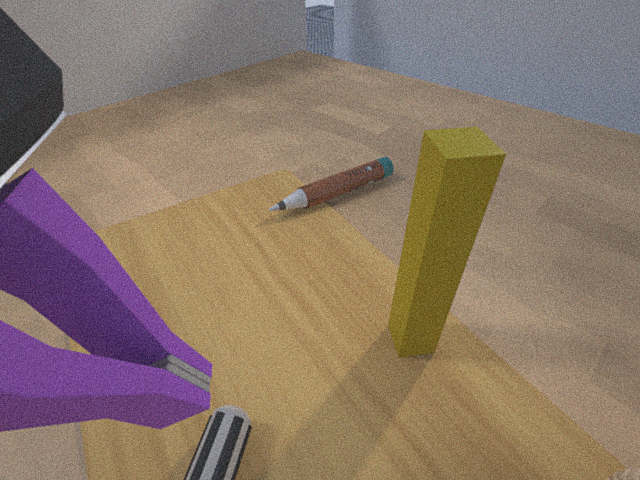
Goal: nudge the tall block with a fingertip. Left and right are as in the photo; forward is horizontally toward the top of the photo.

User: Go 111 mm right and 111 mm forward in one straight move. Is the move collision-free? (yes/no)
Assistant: no
